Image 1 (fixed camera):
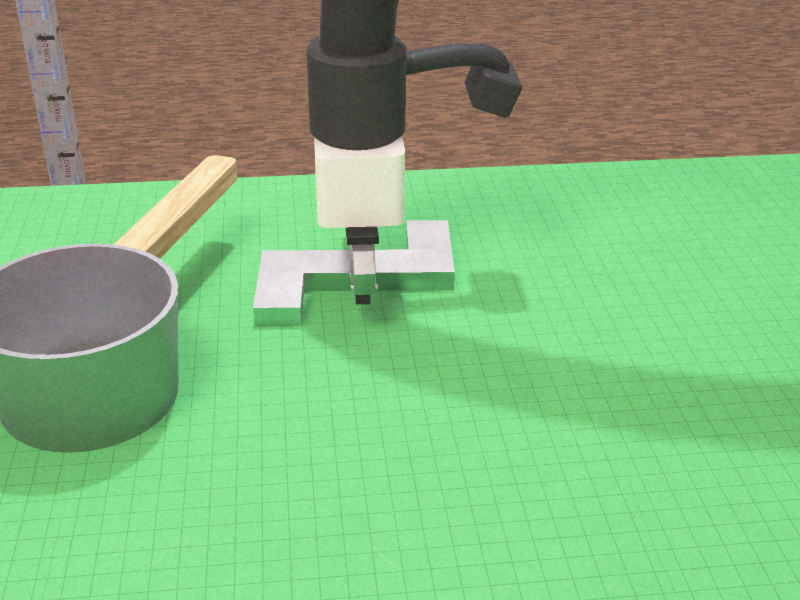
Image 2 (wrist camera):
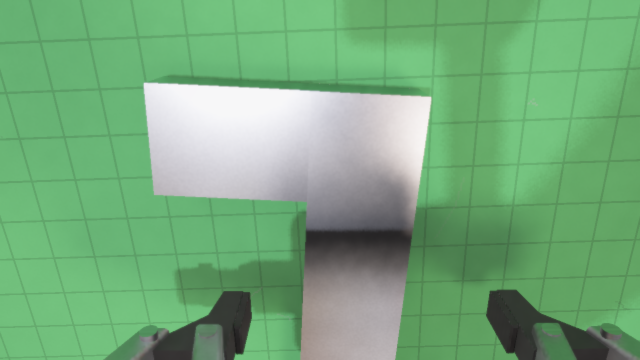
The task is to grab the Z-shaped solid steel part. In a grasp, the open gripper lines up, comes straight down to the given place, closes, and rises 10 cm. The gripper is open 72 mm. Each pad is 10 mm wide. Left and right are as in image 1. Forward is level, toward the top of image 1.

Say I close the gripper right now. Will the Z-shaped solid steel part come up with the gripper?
Yes
